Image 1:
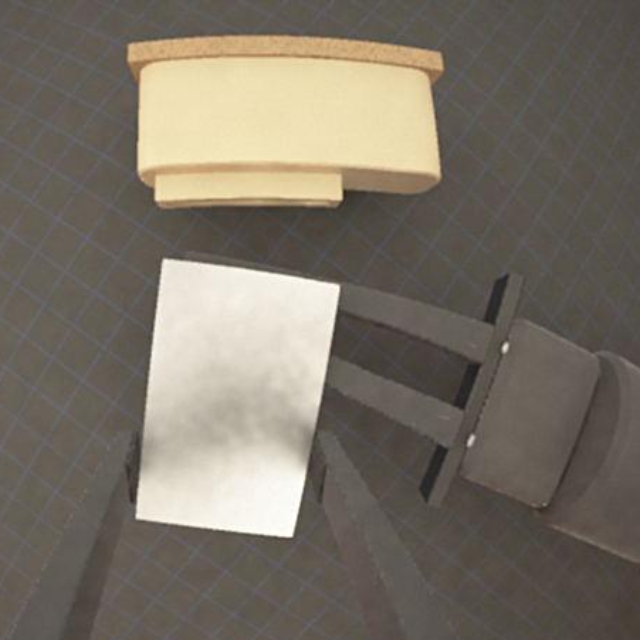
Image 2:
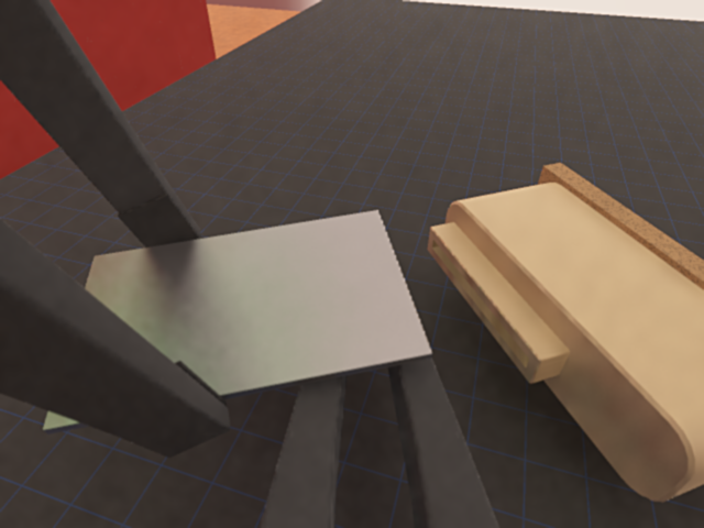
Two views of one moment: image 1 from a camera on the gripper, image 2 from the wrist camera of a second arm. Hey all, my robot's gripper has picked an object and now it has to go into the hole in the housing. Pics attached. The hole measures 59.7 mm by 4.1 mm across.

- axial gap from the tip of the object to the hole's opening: 28.3 mm
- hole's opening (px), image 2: (473, 295)
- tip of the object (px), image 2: (401, 273)

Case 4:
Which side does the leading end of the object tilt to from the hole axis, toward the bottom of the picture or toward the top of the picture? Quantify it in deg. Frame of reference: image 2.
4° down

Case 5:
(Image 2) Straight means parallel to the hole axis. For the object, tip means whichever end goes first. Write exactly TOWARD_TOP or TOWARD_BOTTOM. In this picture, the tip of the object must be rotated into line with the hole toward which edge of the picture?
TOWARD_TOP

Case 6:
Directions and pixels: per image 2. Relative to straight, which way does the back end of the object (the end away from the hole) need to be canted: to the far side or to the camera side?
Camera side

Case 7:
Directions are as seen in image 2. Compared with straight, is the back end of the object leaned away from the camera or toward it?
Away from the camera
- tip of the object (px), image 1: (252, 270)
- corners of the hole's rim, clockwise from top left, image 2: (433, 239), (529, 358), (525, 367), (432, 247)
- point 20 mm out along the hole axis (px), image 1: (249, 254)

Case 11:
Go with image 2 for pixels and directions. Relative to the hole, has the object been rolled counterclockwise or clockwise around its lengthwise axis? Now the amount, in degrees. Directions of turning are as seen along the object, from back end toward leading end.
4° clockwise

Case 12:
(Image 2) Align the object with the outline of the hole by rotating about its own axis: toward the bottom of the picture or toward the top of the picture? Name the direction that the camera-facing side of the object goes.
up
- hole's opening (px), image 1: (248, 201)
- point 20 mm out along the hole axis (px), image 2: (419, 309)
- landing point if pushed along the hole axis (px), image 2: (485, 253)
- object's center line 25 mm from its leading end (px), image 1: (241, 345)

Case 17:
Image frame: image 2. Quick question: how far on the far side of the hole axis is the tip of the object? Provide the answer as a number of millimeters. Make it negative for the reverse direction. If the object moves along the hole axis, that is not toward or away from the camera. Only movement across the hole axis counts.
-13.9

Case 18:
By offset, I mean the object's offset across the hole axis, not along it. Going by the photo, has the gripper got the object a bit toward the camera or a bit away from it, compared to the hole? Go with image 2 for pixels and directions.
A bit toward the camera, 13.9 mm.
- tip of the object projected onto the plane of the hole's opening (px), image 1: (251, 187)
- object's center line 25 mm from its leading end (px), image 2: (316, 288)
